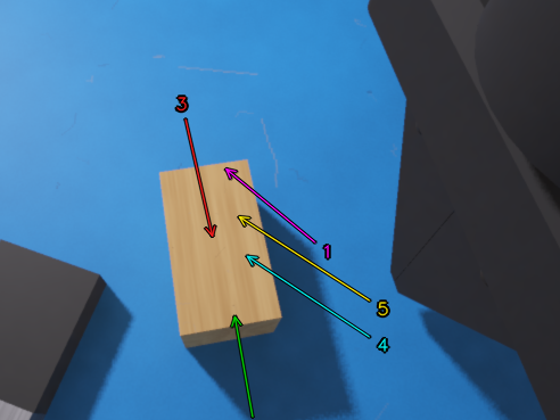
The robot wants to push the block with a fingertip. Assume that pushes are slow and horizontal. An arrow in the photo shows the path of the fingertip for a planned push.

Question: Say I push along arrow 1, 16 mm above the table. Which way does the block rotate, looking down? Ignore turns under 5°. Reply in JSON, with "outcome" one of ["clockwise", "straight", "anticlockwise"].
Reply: {"outcome": "anticlockwise"}

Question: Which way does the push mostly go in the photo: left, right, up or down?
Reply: left

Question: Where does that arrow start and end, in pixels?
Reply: From [314, 242] to [226, 169]
